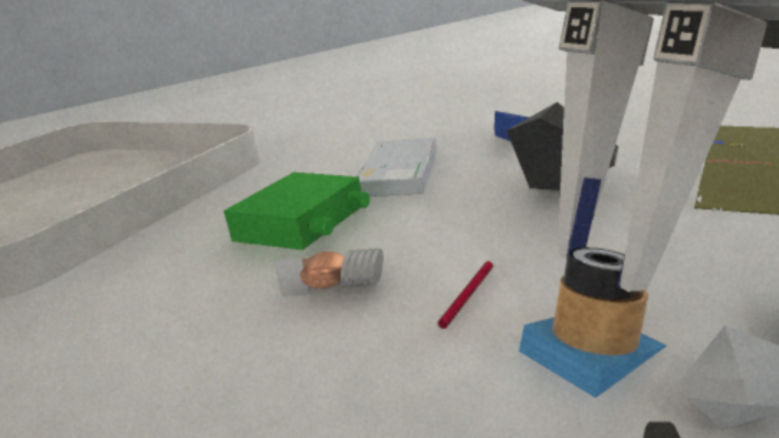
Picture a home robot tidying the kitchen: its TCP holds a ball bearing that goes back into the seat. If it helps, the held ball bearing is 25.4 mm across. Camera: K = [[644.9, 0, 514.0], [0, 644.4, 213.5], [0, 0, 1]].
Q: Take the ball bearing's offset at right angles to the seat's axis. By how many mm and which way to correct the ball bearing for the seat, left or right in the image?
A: 1.6 mm right
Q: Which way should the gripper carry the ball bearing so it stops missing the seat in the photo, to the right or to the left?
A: It should carry it to the right.
